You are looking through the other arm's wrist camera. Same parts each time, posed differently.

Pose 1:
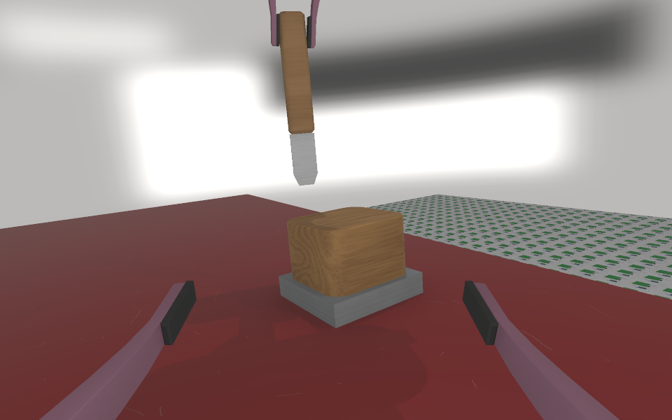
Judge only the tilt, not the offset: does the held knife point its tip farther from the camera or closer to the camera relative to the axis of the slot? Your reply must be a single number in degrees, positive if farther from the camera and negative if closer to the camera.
0.0

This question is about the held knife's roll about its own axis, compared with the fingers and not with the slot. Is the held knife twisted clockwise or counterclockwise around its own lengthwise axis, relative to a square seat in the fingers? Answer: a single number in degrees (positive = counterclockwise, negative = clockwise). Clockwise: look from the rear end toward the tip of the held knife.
-0.5

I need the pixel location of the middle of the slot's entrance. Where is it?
(303, 218)

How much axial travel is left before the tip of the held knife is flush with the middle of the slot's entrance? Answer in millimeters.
24.0 mm

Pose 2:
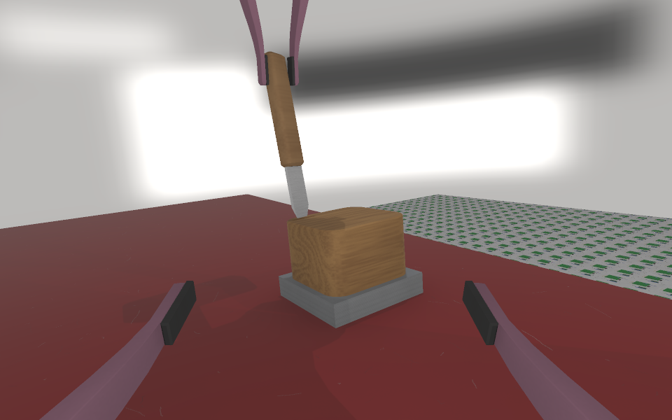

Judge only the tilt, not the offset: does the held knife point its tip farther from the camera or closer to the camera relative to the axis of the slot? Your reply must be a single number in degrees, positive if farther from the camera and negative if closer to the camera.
-7.8

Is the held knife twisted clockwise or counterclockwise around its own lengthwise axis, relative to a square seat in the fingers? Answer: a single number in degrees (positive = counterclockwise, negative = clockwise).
23.8

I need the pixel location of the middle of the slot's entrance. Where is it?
(303, 218)

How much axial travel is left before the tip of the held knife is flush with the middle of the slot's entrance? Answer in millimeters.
1.5 mm

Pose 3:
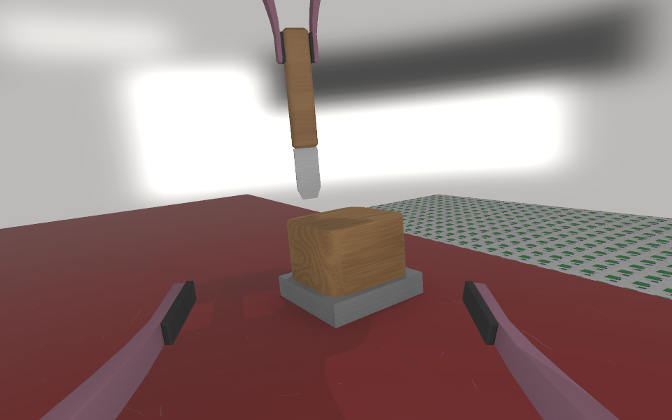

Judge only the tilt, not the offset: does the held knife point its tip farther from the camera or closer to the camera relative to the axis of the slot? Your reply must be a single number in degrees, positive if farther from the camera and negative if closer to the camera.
0.0

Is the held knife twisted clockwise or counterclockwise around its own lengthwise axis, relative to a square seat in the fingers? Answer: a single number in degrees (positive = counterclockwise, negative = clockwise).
0.0

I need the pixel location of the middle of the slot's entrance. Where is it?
(303, 218)

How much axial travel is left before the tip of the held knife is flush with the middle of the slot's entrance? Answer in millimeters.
13.6 mm

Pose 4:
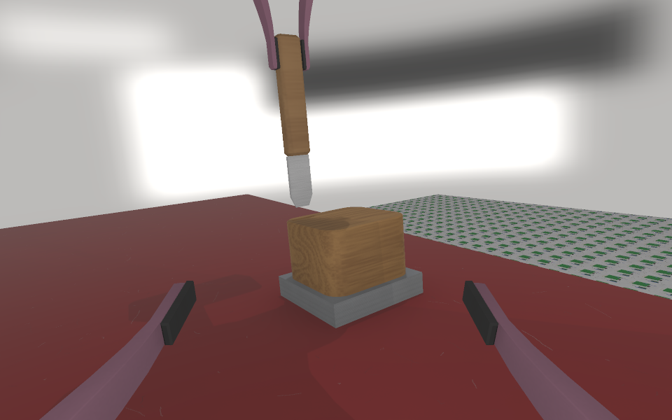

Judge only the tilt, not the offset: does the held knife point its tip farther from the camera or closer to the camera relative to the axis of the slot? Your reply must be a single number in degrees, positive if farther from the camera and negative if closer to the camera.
0.0

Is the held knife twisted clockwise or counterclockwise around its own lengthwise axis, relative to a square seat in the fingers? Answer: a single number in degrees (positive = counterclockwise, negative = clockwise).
0.0

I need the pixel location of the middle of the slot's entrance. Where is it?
(303, 218)

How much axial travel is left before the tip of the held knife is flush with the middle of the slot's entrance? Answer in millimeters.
8.9 mm

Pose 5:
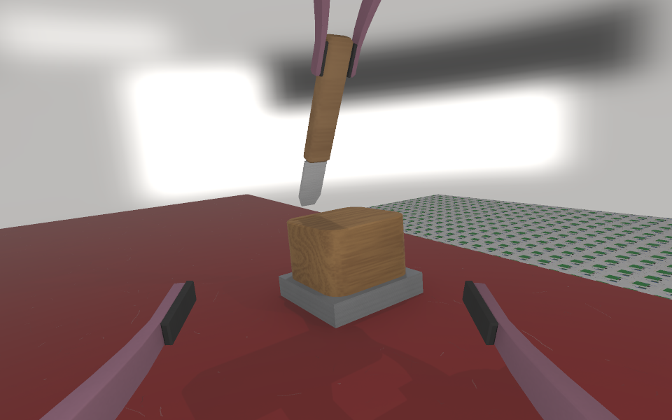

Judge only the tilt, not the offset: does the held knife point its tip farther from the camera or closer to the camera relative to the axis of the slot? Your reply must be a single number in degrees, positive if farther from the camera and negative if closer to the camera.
23.8

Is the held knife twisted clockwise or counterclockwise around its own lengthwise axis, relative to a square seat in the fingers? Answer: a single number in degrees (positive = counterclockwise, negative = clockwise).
0.0

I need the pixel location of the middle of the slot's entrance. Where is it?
(303, 218)

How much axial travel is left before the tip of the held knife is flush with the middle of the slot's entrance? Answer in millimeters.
8.7 mm

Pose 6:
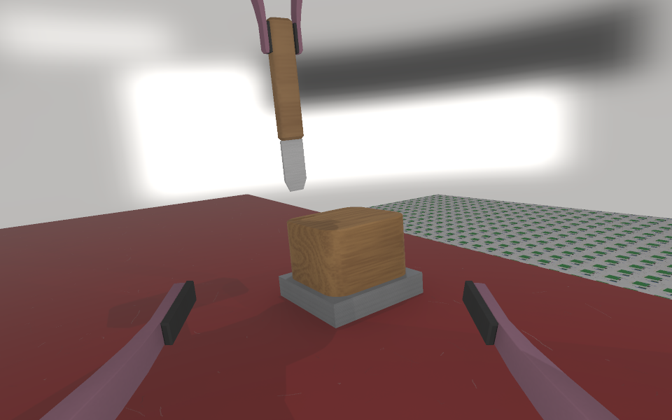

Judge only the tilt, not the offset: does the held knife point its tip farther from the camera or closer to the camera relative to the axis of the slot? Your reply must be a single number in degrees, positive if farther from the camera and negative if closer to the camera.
2.2

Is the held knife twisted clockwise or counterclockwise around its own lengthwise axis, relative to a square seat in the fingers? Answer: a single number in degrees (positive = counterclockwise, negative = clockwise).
0.0

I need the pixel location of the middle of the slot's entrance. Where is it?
(303, 218)

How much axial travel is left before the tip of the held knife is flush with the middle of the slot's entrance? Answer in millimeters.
20.3 mm

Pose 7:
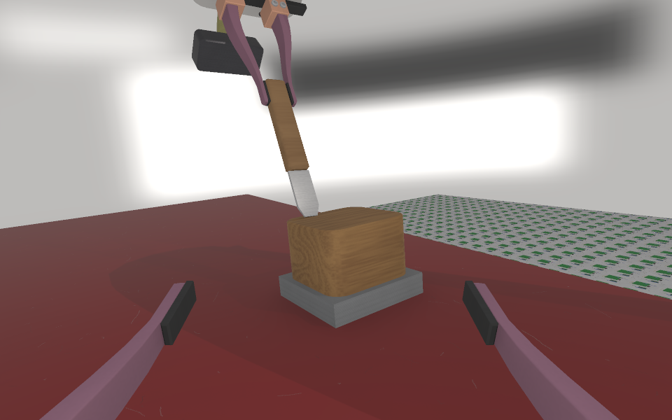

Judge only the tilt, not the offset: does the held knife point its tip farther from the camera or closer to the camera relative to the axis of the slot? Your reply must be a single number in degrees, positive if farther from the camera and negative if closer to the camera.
-25.7

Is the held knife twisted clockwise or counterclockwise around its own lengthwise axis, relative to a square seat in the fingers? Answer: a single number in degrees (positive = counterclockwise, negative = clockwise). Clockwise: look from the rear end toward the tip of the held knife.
0.0

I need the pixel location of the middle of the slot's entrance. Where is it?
(303, 218)

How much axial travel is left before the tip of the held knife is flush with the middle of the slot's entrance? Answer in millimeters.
0.8 mm

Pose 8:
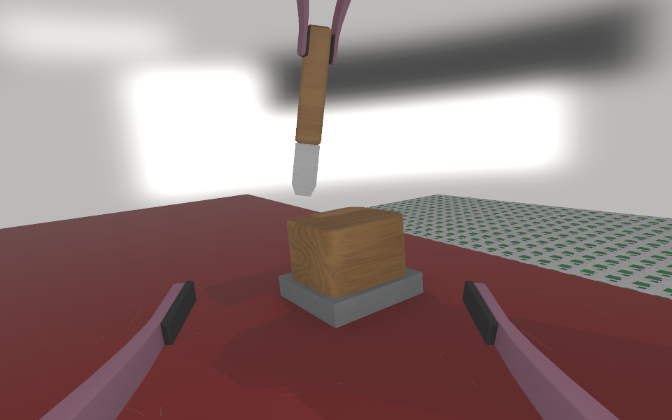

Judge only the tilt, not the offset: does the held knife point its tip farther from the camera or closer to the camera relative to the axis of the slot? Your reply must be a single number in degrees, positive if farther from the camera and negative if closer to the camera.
-3.8

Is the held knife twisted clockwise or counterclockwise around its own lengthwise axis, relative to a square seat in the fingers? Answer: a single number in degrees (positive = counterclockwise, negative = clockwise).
-31.2

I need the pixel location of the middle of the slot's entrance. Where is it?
(303, 218)

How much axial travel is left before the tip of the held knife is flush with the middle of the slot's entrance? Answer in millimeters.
16.9 mm
